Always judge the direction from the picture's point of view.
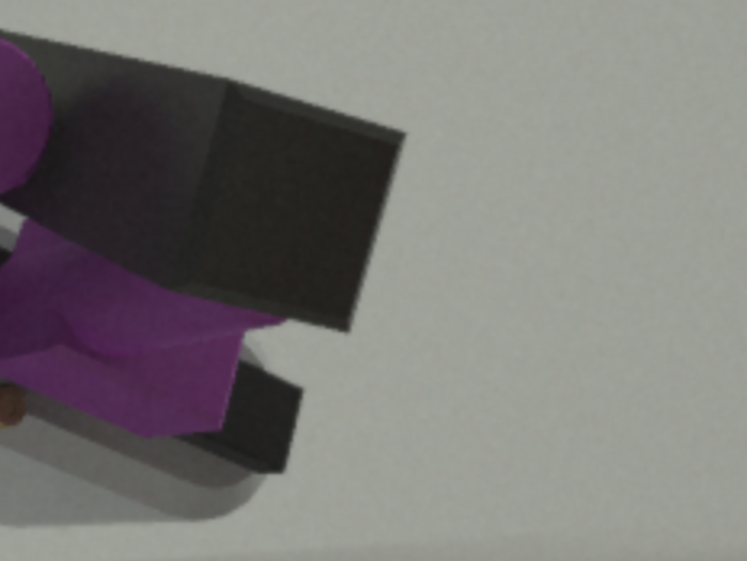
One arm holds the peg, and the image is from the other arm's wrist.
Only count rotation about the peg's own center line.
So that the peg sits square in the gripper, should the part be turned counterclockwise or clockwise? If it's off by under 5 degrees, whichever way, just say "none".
clockwise
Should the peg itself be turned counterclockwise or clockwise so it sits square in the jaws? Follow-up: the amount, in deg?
clockwise, 11 degrees
